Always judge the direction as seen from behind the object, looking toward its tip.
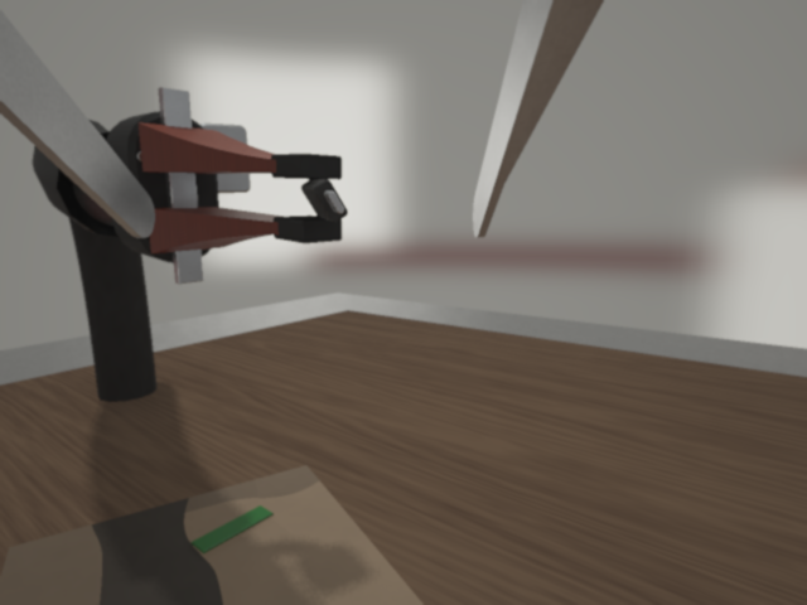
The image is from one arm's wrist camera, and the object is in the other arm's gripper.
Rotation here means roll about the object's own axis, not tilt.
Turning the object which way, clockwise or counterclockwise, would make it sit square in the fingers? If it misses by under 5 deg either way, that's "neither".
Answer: Counterclockwise
